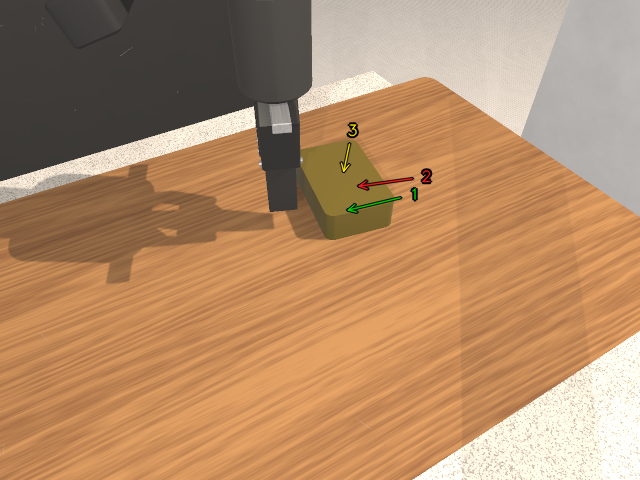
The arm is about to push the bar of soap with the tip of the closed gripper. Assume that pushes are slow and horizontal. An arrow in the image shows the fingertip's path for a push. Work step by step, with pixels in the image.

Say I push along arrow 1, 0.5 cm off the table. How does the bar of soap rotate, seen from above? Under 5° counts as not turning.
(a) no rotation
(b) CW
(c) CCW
Center of mass: (341, 186)
Path: (400, 197) to (348, 210)
Looking along the push, its line passes 2.0 cm left of the center of mass.
Pushing on the left turns it clockwise.
Answer: b
